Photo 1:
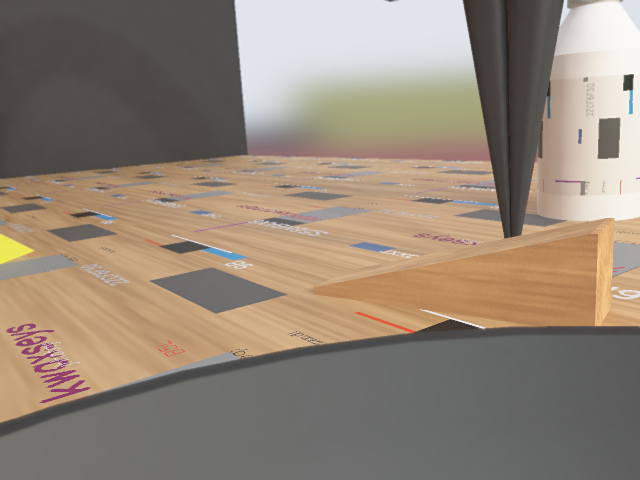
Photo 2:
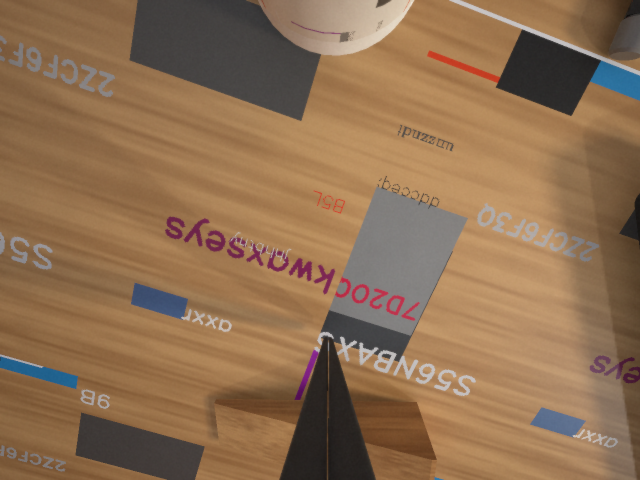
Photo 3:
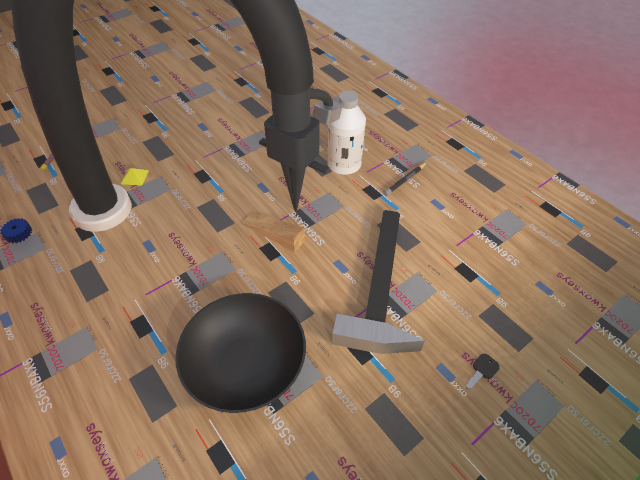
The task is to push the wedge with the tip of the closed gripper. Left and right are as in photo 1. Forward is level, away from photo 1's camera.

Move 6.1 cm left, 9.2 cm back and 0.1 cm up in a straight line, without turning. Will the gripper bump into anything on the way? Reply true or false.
true
